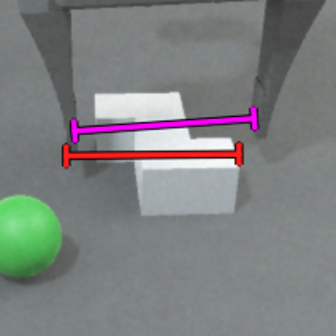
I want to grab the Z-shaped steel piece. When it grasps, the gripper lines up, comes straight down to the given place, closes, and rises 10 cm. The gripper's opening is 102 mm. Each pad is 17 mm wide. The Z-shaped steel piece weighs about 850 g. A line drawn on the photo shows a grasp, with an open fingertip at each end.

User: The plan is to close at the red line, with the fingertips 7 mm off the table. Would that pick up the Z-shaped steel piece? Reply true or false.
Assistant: true
